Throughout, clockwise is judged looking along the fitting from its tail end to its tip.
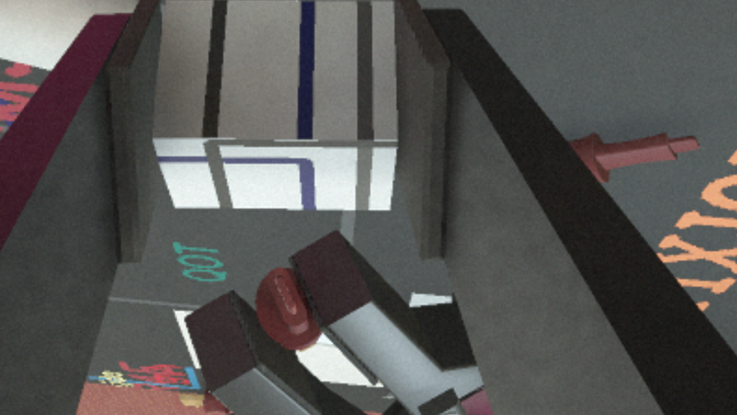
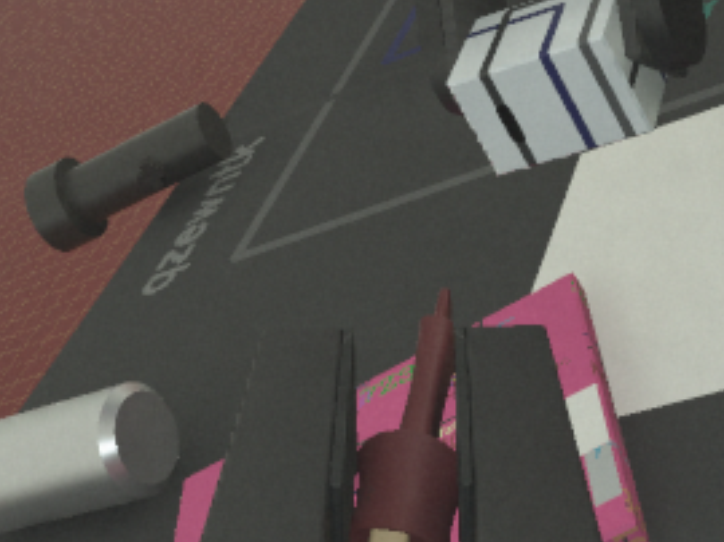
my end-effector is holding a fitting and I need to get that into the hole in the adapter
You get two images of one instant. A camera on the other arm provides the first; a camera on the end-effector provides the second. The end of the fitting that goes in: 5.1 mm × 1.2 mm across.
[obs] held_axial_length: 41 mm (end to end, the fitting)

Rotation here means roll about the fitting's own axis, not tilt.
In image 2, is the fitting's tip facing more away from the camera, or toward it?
Away
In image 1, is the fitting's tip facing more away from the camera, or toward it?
Toward
